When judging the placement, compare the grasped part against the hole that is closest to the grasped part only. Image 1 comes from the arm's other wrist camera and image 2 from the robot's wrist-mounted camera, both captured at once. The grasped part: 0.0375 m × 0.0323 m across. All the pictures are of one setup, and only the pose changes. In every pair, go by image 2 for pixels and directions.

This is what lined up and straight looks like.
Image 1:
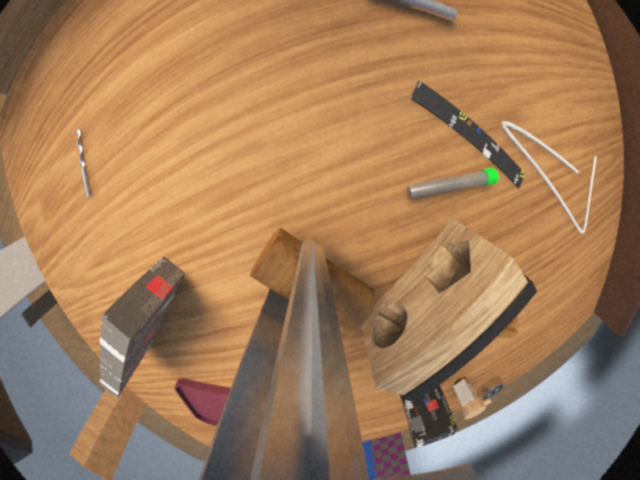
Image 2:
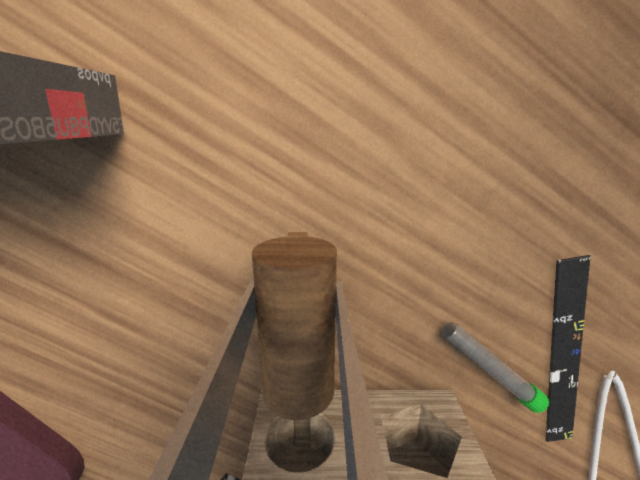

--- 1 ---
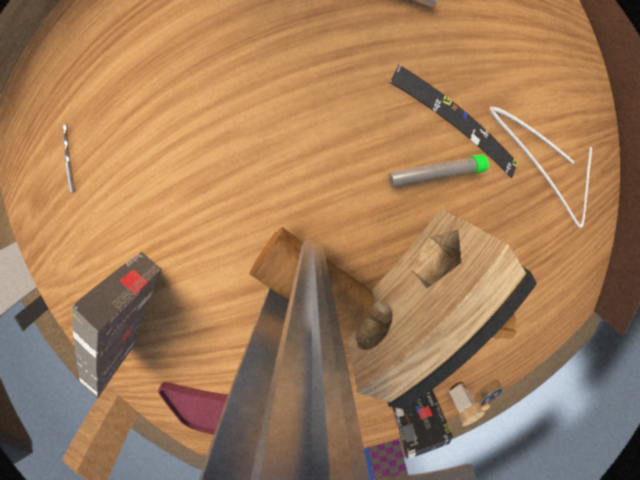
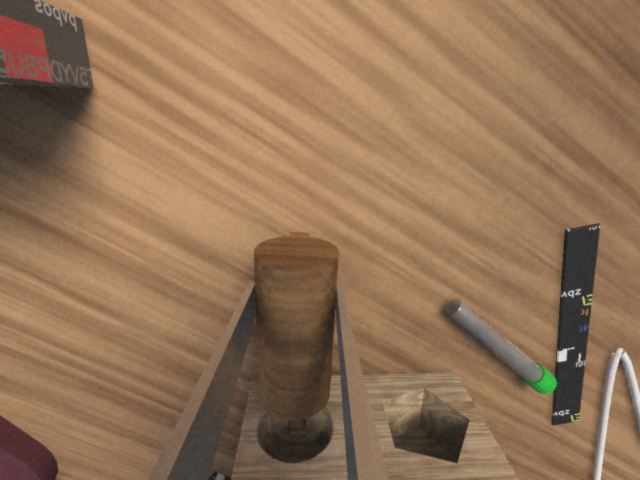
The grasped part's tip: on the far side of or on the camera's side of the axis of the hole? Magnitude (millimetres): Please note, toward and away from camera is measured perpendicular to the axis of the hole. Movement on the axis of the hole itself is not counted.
8.0 mm to the far side
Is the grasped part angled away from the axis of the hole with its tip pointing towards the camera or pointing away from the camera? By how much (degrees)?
0.3° away

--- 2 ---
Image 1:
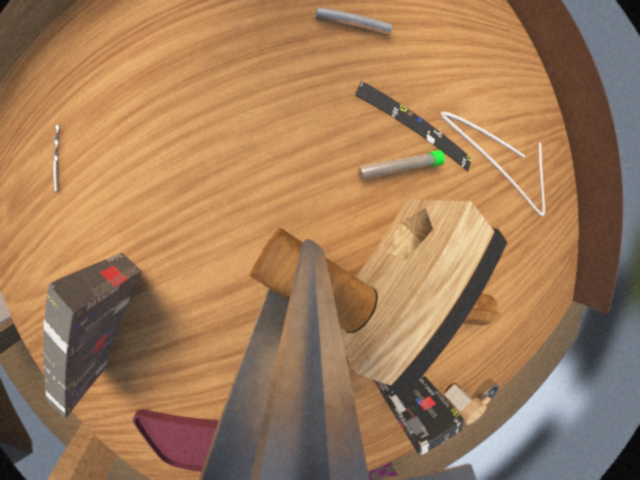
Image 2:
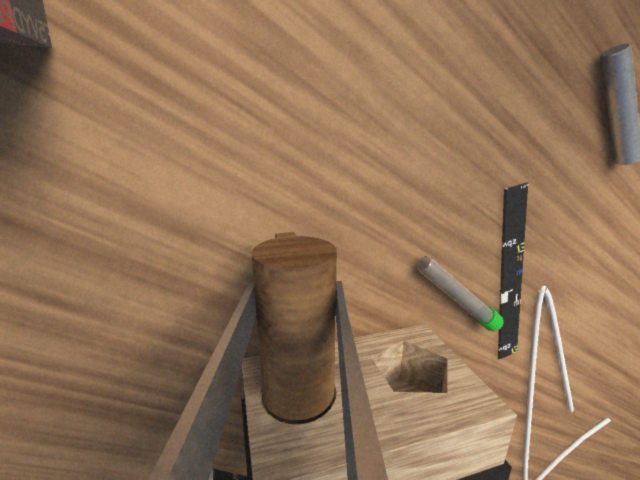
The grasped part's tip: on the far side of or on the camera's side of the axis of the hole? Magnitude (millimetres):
0.2 mm to the far side
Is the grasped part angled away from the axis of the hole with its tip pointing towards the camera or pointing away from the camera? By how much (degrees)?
0.0°

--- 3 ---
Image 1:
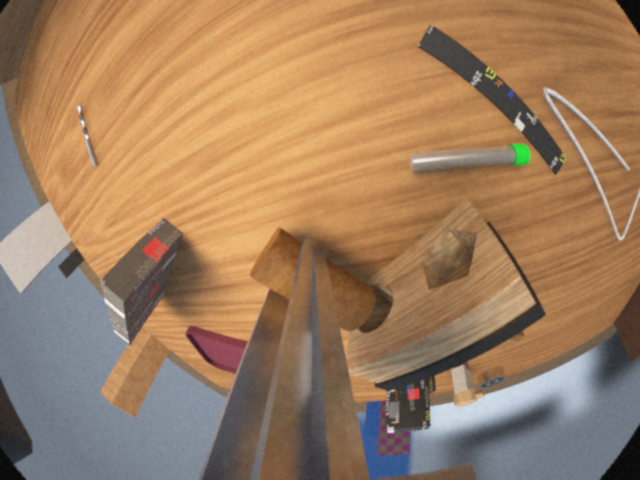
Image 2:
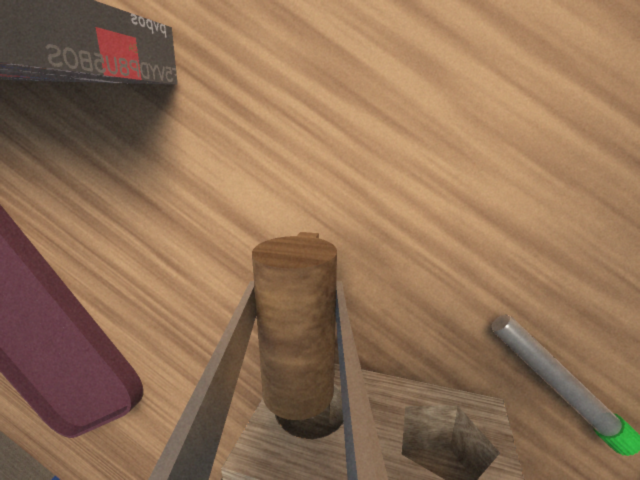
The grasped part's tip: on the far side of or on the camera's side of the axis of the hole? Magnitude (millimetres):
1.1 mm to the far side
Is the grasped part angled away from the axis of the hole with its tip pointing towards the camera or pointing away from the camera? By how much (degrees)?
0.0°

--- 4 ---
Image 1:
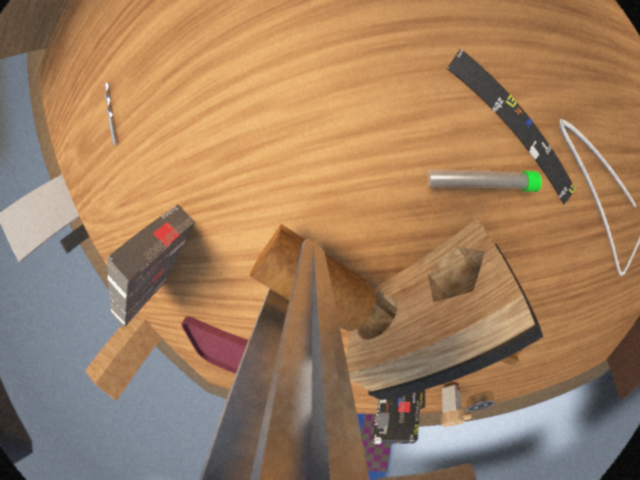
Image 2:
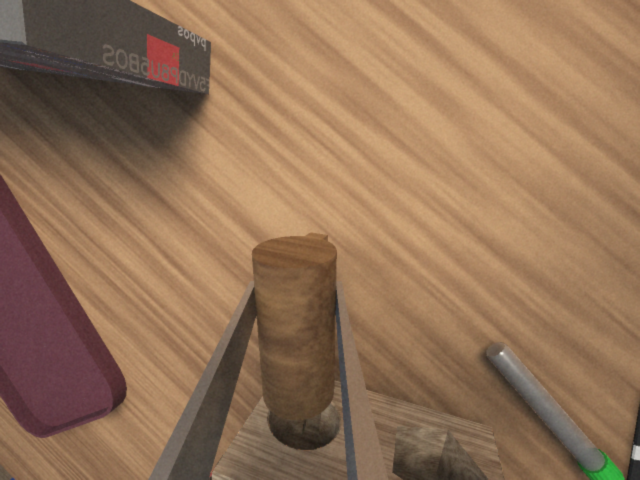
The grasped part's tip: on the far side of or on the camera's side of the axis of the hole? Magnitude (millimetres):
1.2 mm to the far side
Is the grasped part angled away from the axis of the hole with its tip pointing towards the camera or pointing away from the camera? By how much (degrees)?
3.8° away
